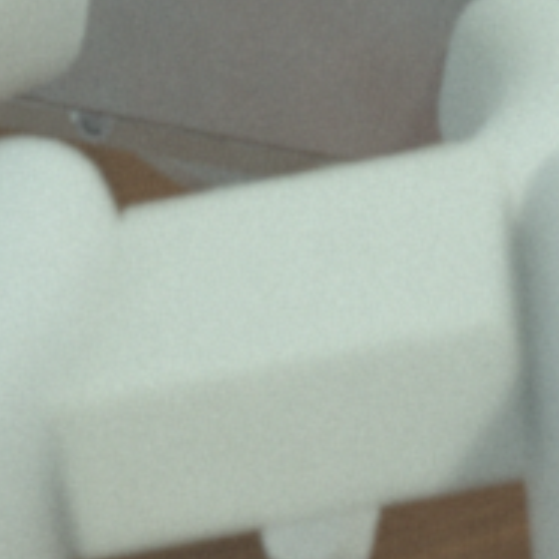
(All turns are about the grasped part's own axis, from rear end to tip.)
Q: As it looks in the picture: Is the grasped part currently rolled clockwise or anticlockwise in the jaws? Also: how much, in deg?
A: 12° anticlockwise
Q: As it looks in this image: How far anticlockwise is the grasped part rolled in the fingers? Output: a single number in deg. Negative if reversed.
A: +12
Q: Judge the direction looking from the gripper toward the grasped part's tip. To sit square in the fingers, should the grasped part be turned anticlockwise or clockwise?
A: clockwise
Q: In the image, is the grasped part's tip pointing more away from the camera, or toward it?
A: away
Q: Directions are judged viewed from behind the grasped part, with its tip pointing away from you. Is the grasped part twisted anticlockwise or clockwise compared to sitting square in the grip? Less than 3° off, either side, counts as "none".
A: anticlockwise
